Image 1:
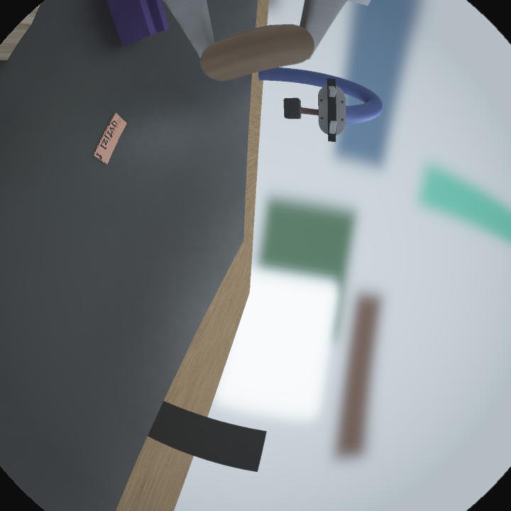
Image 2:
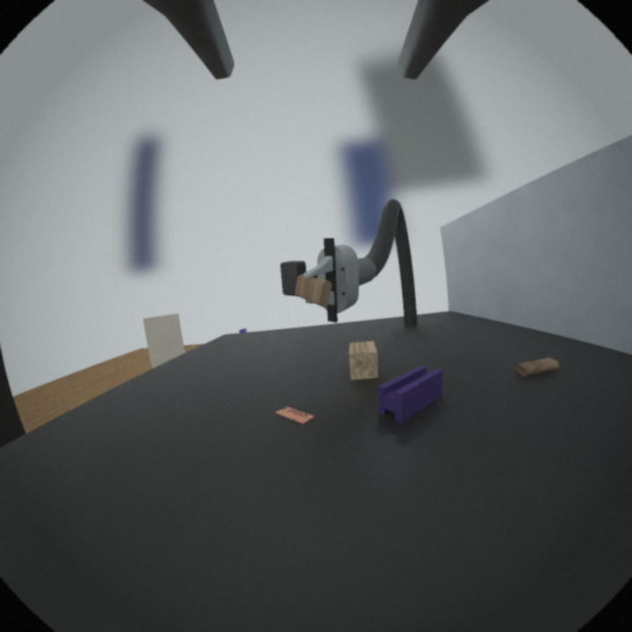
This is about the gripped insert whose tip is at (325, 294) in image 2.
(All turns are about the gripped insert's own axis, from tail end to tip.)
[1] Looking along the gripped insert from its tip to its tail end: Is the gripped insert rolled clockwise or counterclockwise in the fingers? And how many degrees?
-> 16.7 deg clockwise
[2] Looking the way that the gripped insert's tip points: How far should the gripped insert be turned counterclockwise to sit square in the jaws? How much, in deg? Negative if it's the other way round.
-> -16.7
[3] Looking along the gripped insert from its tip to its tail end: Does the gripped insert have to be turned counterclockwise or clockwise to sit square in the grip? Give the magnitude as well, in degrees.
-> 16.7 deg counterclockwise
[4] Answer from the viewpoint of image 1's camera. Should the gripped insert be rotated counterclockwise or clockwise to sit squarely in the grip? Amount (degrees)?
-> 16.7 deg clockwise
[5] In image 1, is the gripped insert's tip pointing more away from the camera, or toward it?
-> Away
